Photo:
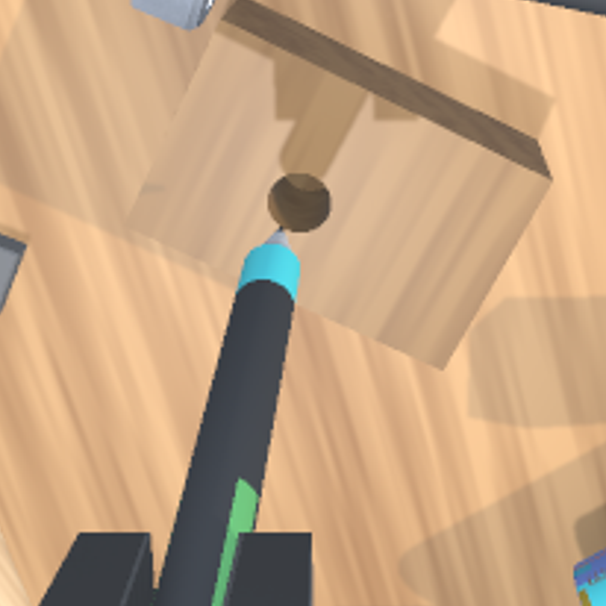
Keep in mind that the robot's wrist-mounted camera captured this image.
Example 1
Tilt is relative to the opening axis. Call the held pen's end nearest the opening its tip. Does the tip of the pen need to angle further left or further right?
Further right

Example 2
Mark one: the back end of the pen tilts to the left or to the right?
right

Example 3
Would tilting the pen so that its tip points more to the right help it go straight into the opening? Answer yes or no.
yes

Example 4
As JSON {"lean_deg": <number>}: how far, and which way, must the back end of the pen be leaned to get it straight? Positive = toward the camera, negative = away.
{"lean_deg": 8}

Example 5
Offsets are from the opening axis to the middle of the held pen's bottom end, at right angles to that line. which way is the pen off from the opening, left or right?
left
